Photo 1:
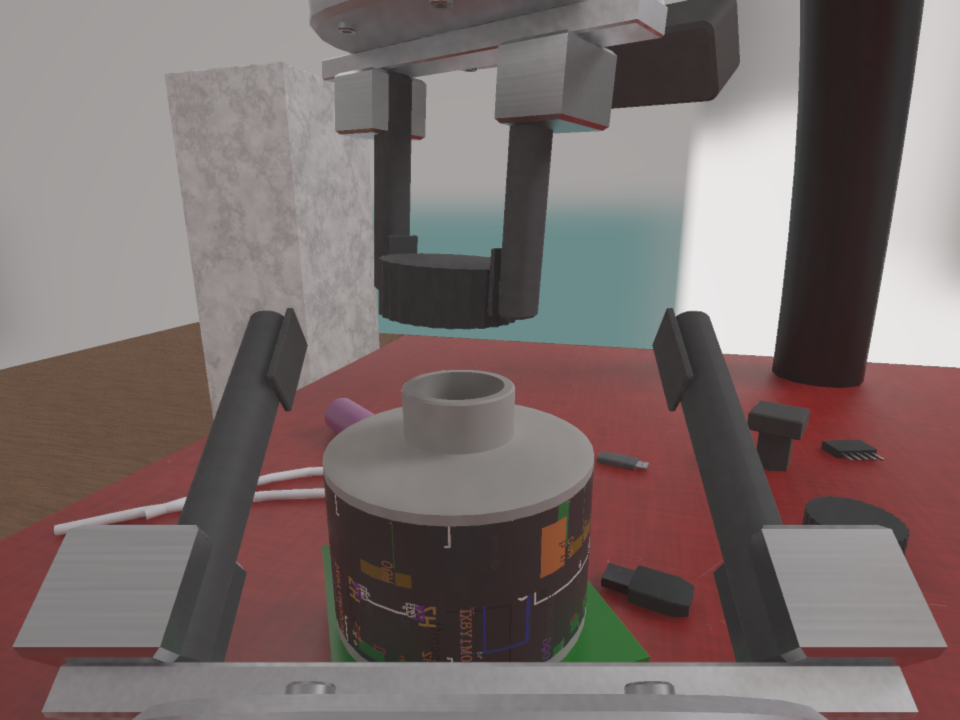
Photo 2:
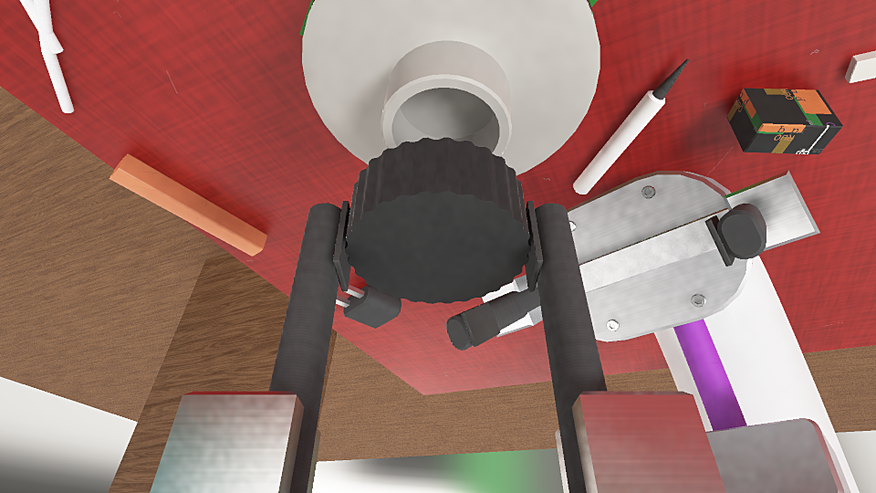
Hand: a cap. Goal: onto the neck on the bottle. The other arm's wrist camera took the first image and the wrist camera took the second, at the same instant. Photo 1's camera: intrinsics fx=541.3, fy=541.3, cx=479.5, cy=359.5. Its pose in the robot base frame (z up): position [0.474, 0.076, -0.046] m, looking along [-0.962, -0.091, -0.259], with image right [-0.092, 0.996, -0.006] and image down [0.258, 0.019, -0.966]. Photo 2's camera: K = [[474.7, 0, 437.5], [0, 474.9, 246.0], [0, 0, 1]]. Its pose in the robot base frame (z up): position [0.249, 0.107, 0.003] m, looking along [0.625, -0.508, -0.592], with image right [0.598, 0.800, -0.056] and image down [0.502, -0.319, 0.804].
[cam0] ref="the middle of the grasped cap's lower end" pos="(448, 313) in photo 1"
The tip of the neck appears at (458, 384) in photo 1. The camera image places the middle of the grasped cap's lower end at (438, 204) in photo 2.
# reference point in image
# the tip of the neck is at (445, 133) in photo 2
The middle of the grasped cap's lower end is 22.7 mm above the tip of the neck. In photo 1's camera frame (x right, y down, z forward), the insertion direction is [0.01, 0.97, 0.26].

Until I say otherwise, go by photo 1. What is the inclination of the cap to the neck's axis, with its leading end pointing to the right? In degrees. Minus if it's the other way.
-3
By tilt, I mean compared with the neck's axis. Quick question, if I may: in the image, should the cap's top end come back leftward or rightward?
It should come back 3° leftward.
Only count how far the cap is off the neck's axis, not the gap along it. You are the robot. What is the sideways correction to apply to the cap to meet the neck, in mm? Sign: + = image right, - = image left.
+3 mm
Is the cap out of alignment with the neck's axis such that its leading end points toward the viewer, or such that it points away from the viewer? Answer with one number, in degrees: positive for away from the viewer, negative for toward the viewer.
+1
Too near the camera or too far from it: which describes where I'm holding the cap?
Too near the camera.
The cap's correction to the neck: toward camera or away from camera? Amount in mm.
Away from camera, 1 mm.
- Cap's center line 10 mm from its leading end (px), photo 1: (450, 280)
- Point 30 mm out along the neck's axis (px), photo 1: (456, 288)
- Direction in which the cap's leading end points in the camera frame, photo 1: [-0.05, 0.96, 0.28]
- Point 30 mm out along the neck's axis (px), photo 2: (439, 220)
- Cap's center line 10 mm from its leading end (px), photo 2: (438, 236)
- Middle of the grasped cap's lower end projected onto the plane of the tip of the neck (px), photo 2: (442, 141)
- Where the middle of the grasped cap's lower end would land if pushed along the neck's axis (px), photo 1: (450, 386)
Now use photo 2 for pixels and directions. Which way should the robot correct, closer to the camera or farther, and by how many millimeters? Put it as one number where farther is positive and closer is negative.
-3 mm
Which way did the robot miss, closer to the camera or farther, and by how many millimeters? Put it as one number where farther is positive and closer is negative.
+3 mm
